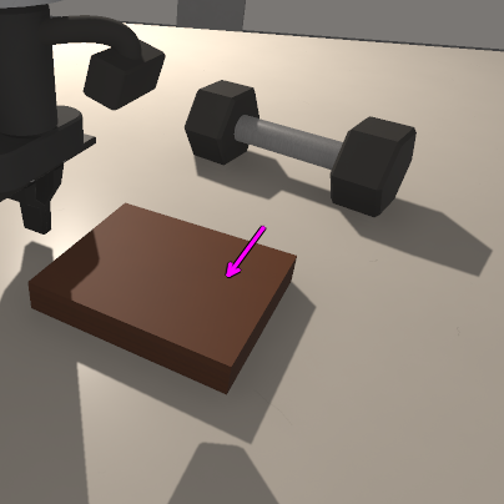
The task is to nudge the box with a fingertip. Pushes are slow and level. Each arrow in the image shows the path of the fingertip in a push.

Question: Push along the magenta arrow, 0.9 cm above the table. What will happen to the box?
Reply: It slides, and turns clockwise by about 10° (seen from above).
